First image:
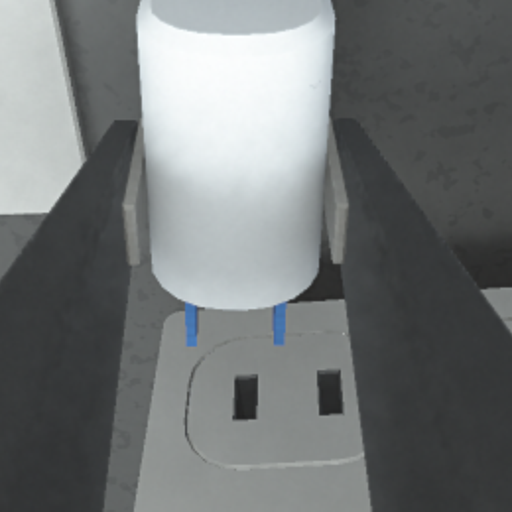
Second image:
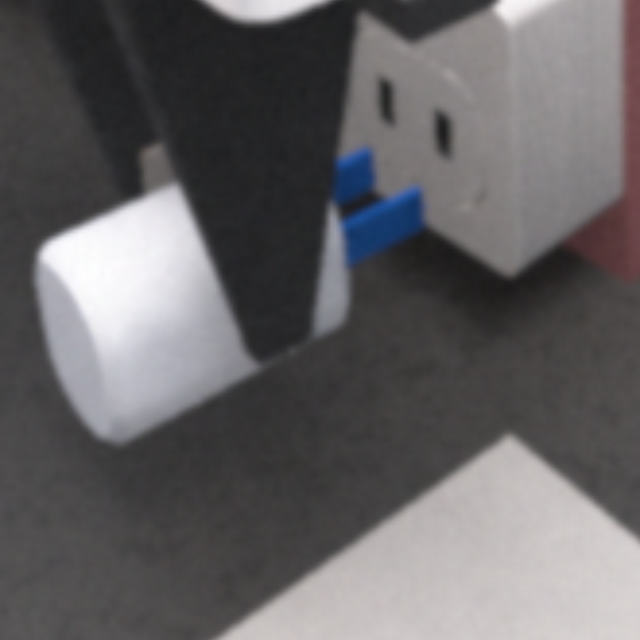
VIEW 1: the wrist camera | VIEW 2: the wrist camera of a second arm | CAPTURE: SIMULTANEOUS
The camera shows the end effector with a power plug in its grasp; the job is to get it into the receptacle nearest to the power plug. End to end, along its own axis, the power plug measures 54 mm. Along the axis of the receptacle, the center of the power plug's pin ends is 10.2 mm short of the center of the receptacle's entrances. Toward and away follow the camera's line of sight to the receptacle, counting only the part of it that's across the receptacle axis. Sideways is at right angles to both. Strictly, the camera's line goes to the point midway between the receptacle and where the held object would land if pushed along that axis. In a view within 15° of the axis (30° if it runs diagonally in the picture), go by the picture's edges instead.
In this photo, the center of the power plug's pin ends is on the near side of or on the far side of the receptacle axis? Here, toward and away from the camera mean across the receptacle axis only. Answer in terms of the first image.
Far side
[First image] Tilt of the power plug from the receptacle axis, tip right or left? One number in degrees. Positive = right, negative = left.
-7.8
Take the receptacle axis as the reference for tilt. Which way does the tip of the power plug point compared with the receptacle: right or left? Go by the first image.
Left
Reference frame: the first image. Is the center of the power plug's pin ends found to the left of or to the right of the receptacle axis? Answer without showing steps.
Left
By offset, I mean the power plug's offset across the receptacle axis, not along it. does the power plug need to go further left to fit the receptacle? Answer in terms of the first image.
no
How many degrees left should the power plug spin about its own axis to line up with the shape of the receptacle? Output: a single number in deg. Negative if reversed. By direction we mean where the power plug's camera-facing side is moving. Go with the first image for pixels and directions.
2.6
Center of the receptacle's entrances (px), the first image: [287, 394]
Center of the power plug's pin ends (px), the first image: [235, 332]
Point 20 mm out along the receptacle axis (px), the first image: [272, 294]
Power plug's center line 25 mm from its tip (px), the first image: [235, 194]
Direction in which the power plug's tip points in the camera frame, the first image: [-0.01, 0.87, 0.49]
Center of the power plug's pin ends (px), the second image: [397, 184]
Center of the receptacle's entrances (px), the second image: [414, 117]
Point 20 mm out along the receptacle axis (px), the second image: [317, 177]
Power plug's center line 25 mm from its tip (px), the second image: [255, 256]
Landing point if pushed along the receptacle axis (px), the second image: [445, 154]
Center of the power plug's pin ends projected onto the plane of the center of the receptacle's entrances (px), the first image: [244, 379]
